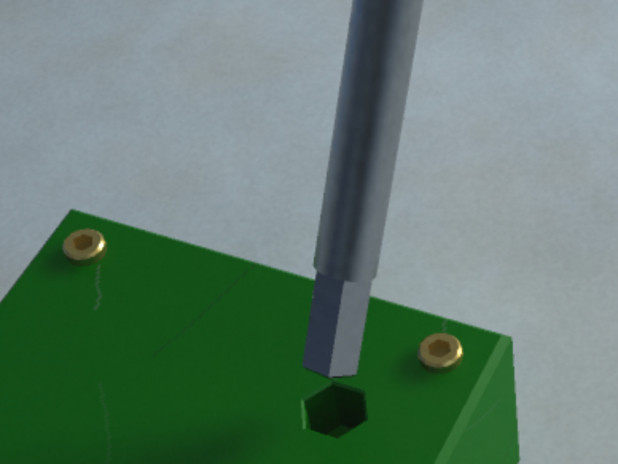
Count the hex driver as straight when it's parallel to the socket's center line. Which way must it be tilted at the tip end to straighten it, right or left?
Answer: right

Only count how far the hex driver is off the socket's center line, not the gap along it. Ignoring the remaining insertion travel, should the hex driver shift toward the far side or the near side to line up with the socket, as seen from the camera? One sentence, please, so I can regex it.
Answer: It should shift toward the near side.

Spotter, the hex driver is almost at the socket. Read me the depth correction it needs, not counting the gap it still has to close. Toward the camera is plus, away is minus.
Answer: +0.7 mm

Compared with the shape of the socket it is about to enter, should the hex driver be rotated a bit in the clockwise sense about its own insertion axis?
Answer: No

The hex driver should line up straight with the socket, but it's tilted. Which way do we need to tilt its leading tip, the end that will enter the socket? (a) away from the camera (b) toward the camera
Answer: a
